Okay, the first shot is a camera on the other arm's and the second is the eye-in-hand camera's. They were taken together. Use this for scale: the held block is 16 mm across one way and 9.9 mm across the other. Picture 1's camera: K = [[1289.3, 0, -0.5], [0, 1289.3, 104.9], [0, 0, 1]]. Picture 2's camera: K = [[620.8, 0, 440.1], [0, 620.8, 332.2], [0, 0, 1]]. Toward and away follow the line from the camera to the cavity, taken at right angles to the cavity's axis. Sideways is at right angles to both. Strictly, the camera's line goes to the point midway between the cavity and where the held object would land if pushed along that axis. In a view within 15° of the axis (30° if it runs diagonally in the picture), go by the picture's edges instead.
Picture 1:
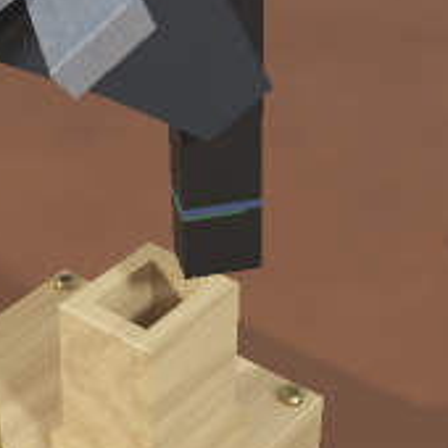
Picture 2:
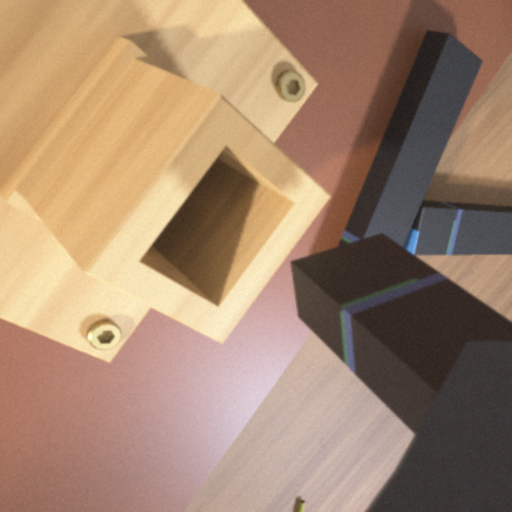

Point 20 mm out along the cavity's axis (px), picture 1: (149, 214)
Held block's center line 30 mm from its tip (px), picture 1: (215, 137)
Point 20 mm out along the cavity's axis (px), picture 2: (286, 277)
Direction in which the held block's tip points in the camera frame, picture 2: [-0.60, -0.48, 0.64]
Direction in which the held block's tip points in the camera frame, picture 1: [0.10, 0.85, 0.52]
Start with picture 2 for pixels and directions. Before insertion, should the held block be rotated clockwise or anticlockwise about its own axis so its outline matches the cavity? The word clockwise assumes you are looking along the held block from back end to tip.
Anticlockwise
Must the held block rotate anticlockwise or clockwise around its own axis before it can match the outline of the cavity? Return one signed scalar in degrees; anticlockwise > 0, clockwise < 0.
40
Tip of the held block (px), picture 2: (339, 273)
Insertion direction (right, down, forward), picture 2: [-0.65, -0.42, 0.64]
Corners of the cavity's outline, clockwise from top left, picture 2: (226, 145), (295, 203), (218, 307), (138, 261)
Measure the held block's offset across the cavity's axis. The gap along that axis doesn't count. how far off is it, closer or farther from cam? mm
farther, 14 mm
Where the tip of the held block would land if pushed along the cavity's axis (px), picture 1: (216, 306)
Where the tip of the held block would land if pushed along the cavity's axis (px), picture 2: (301, 248)
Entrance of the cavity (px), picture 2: (222, 230)
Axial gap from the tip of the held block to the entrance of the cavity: 12 mm
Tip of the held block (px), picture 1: (217, 259)
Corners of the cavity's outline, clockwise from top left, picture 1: (91, 302), (152, 258), (206, 283), (146, 330)
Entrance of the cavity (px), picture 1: (149, 292)
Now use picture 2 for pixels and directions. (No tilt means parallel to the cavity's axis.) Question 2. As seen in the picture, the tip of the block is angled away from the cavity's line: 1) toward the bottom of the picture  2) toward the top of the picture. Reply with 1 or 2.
2
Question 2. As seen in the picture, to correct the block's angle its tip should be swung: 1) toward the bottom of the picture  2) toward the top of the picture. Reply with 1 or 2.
1
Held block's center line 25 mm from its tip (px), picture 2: (434, 352)
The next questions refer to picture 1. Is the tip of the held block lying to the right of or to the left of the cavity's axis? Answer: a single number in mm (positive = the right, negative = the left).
14
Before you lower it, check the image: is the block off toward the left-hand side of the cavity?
No
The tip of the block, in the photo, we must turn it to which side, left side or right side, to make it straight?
left
